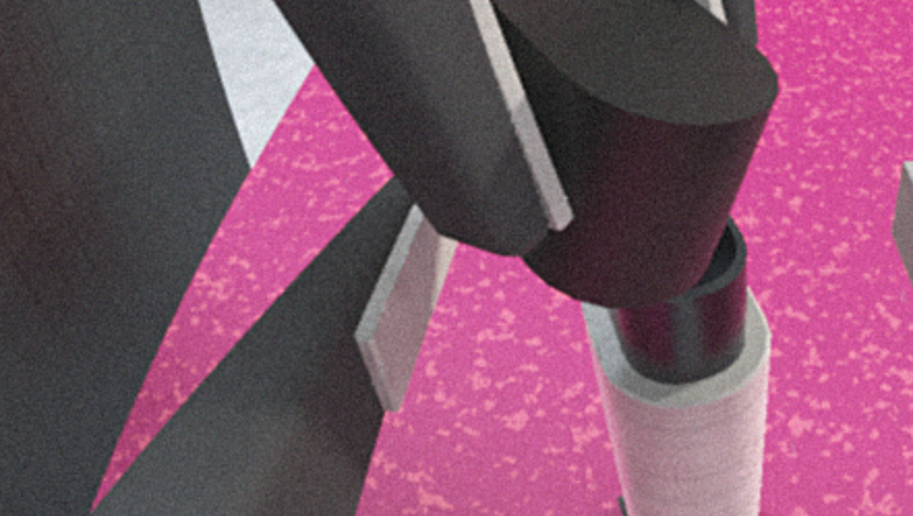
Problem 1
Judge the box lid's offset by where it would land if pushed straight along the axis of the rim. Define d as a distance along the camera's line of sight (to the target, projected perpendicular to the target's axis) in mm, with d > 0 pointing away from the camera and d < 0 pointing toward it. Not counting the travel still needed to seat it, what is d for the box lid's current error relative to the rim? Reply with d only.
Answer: -11.4

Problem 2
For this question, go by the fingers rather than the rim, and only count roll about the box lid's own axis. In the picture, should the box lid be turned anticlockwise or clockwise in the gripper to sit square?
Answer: anticlockwise

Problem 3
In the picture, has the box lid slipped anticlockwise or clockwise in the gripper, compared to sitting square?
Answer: clockwise

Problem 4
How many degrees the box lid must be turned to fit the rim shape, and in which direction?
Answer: 22° clockwise

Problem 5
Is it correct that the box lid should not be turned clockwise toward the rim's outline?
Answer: No

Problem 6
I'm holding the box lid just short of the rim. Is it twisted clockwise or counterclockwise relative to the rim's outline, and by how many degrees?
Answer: Counterclockwise, 22 degrees.

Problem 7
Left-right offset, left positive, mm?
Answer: 10.3 mm

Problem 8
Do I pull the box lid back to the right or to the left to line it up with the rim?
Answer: right

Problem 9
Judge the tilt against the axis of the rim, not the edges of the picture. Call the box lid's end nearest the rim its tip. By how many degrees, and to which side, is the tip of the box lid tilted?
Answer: 18° to the left
